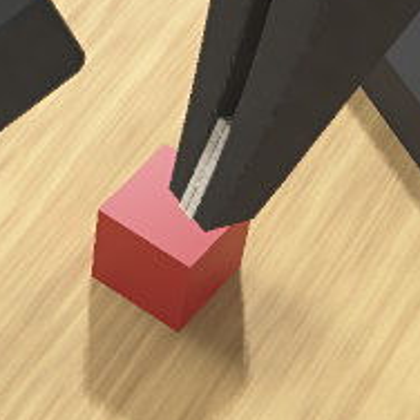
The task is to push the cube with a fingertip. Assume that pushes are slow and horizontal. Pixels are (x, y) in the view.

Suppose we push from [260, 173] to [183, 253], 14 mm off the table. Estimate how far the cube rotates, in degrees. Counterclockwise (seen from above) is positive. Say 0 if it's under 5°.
-27
